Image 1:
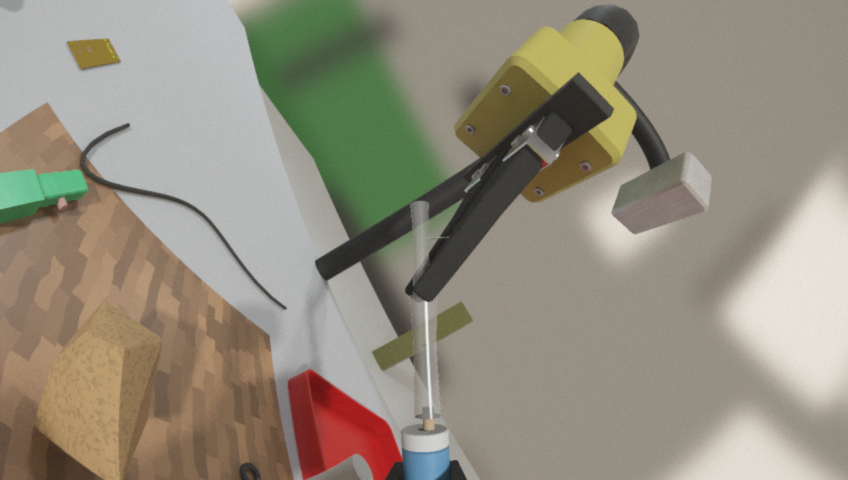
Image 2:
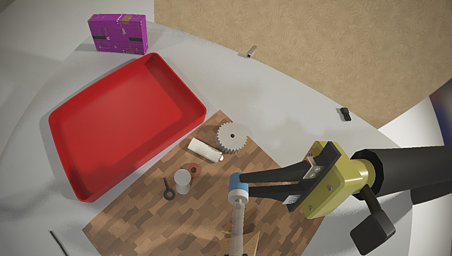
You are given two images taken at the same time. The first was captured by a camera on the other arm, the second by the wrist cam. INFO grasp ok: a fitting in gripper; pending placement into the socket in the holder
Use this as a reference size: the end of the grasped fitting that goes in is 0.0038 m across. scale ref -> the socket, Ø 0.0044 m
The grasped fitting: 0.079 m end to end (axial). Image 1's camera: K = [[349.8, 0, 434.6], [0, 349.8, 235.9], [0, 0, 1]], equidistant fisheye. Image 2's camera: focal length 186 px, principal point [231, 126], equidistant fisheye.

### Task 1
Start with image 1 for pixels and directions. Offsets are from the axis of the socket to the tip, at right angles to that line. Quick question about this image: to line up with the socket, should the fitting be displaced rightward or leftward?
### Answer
It should be displaced leftward.
